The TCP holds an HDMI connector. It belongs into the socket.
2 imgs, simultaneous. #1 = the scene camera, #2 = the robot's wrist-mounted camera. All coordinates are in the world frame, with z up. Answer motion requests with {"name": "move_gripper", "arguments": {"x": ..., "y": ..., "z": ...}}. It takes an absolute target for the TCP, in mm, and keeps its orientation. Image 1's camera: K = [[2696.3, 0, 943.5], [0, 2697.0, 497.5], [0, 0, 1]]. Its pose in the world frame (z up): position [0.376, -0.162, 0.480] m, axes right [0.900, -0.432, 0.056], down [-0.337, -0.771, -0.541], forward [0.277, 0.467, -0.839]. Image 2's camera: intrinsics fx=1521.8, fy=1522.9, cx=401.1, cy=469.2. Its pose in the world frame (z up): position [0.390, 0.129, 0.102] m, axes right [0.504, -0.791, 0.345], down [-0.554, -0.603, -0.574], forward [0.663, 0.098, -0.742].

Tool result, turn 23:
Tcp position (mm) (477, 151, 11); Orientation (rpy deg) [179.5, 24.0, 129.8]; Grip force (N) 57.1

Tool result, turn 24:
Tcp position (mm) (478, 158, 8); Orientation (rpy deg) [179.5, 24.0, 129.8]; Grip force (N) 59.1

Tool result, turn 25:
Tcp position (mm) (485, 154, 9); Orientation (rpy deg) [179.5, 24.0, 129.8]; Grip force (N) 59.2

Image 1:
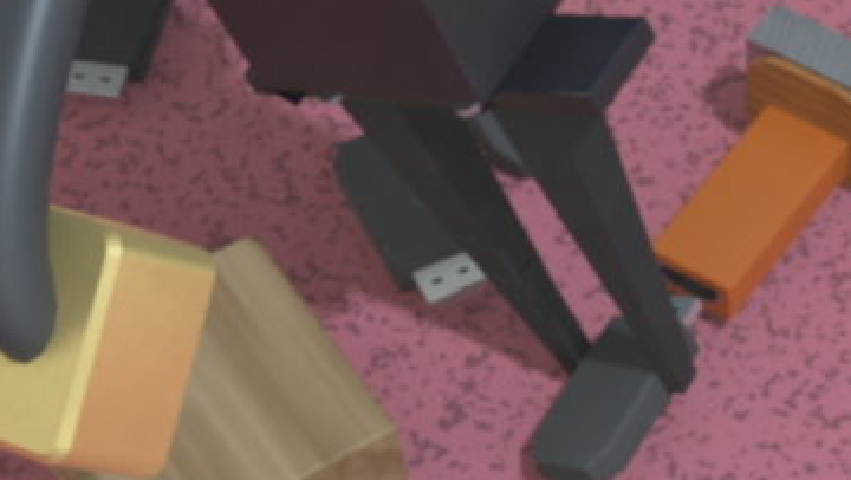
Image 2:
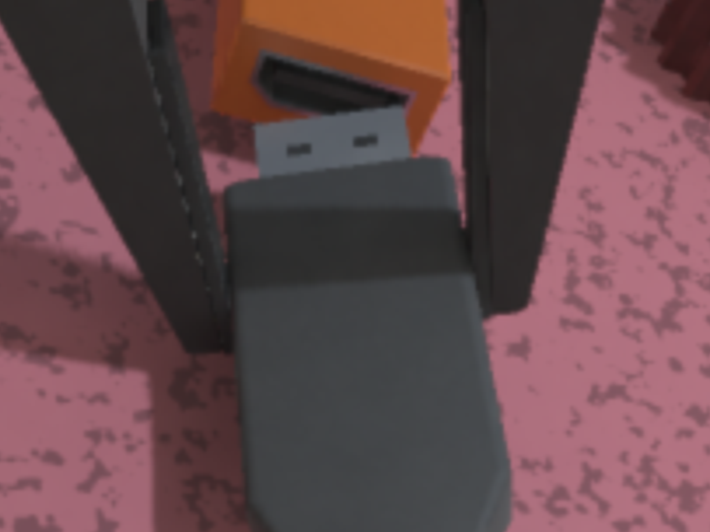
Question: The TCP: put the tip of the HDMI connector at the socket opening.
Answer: {"name": "move_gripper", "arguments": {"x": 489, "y": 157, "z": 9}}
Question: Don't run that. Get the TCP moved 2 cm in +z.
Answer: {"name": "move_gripper", "arguments": {"x": 485, "y": 154, "z": 29}}
